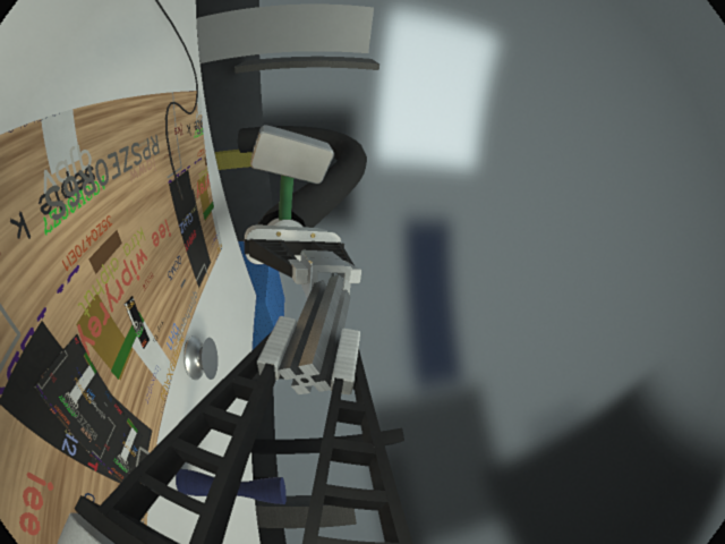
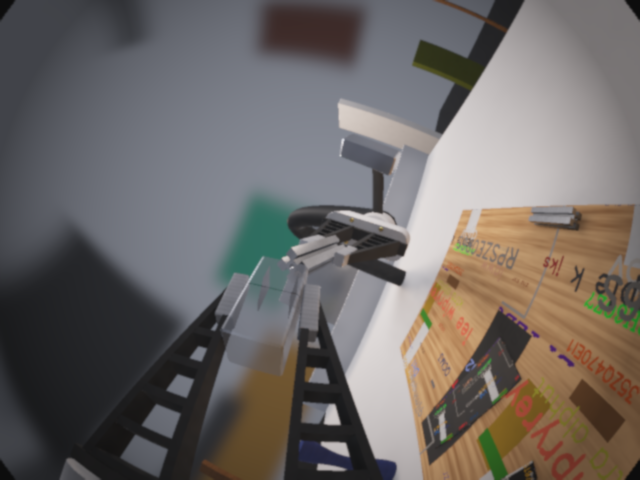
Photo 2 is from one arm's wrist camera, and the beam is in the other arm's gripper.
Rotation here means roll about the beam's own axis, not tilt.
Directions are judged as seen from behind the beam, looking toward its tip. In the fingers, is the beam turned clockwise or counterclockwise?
Counterclockwise
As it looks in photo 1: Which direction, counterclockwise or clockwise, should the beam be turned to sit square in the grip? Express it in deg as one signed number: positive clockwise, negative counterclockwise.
31
